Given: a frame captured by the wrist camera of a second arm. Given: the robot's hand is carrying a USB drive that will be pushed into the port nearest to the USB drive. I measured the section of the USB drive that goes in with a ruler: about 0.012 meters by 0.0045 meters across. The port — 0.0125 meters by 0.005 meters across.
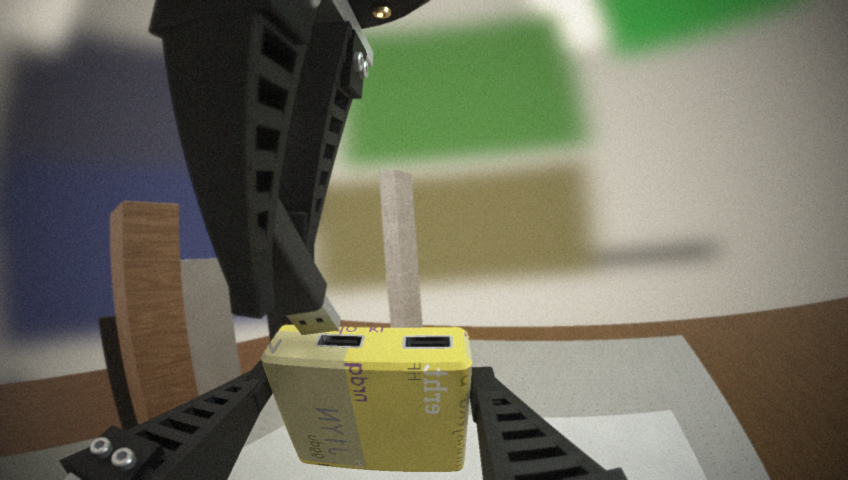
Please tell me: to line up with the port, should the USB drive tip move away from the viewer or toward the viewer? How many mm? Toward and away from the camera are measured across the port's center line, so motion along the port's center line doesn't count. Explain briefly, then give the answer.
Tip at [321, 327], port at [339, 340]
Gap along the axis ≈ 4.5 mm
Pushed straight in, it lands at [323, 340]
Its miss has a component of 3.1 px away from the viewer
Scale that way ≈ 1.92 px/mm
Offset = 3.1 / 1.92 = 1.6 mm
Final answer: 1.6 mm toward

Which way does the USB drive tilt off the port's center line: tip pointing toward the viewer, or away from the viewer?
Away

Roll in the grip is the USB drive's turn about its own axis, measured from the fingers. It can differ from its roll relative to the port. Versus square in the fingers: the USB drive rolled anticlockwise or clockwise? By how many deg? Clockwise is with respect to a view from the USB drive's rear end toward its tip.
4 degrees clockwise

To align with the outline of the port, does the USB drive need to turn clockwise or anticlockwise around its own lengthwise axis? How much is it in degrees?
1 degree clockwise

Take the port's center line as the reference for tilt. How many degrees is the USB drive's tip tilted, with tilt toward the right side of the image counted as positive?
18°

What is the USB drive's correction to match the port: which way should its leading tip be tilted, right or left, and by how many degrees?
Left, 18 degrees

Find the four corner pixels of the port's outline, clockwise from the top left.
[321, 335], [362, 336], [359, 346], [316, 344]

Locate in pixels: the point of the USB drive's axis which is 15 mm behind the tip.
[296, 292]

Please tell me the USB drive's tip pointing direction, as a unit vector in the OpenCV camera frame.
[0.23, 0.75, 0.62]

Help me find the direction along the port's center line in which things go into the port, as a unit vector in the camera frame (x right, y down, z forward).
[0.03, 0.95, 0.32]

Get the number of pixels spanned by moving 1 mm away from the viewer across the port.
1.9
